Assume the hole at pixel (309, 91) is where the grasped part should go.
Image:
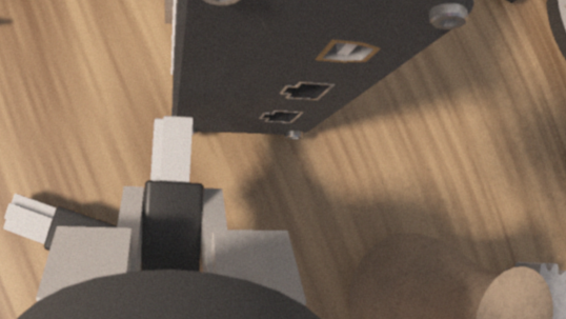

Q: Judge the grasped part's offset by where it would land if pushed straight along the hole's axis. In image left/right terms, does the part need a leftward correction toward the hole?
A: No
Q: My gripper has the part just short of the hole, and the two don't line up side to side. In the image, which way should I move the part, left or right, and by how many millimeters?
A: Right, 31 mm
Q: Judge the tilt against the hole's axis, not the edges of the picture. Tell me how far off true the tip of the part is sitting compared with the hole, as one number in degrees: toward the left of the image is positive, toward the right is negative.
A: -2°
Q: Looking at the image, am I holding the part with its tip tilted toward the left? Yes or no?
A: No
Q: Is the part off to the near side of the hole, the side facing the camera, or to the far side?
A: far
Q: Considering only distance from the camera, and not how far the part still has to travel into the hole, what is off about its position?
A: It is too far from the camera
